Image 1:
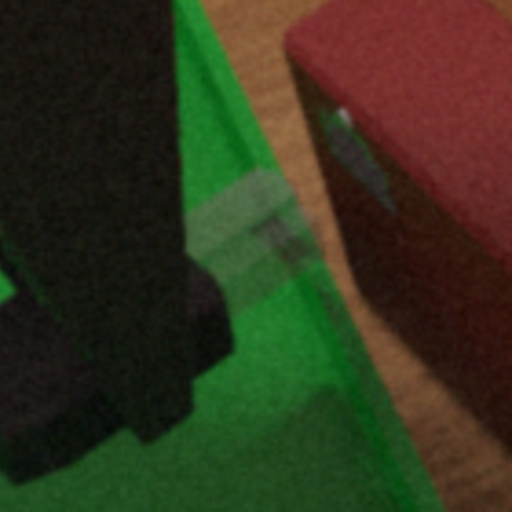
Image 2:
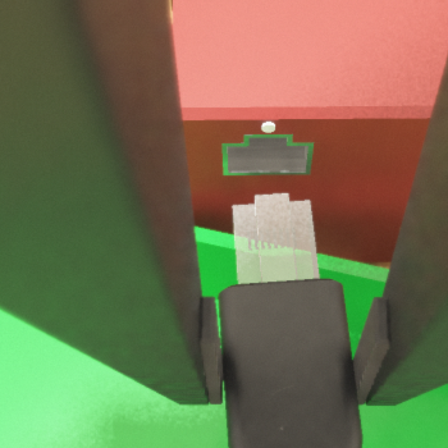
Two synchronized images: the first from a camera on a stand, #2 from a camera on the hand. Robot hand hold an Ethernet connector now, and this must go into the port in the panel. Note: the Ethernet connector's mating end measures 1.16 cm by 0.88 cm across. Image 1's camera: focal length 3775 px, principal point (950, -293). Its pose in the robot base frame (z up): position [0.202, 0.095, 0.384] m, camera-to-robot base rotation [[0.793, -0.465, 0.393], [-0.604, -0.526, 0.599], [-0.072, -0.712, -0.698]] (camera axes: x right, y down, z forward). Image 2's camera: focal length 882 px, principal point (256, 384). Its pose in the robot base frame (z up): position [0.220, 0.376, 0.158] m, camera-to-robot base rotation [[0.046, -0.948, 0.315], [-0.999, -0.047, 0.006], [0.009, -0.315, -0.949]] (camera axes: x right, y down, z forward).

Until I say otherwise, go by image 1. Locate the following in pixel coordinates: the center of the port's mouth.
(359, 163)

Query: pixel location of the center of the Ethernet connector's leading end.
(293, 210)

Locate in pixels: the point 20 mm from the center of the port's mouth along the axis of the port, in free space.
(217, 258)

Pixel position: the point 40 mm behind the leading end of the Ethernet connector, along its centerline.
(5, 403)

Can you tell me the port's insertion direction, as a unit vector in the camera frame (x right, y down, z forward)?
[0.75, -0.50, 0.43]

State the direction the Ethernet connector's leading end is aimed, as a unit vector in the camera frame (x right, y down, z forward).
[0.72, -0.47, 0.52]

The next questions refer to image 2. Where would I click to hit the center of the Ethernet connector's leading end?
(270, 214)

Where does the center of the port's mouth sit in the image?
(267, 159)

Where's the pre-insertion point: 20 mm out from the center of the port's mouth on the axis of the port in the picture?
(270, 276)

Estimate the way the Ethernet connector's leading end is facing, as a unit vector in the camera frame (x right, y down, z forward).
[-0.08, -0.92, 0.38]

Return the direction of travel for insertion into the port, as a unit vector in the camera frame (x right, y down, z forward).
[-0.02, -0.95, 0.32]

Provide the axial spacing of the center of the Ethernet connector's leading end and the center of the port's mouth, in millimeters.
10 mm

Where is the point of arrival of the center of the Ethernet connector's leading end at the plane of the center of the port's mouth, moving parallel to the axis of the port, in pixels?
(269, 159)

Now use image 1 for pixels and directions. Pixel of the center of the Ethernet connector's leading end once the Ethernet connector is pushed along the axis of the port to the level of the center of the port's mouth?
(360, 165)

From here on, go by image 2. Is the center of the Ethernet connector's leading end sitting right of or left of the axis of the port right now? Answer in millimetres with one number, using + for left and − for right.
0

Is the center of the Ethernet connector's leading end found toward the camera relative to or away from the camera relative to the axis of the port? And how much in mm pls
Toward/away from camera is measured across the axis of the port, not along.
0 mm

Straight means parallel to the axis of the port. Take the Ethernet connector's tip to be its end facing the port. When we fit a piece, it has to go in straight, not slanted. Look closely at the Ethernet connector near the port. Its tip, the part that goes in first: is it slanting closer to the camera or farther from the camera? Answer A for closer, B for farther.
B

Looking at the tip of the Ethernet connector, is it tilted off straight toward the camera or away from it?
Away

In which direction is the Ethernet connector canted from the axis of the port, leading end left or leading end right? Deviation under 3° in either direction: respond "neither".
left

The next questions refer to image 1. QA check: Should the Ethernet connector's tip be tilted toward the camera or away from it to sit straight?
The tip should be tilted 6° toward the camera.

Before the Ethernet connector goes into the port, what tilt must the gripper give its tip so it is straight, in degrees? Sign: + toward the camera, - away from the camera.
+6°
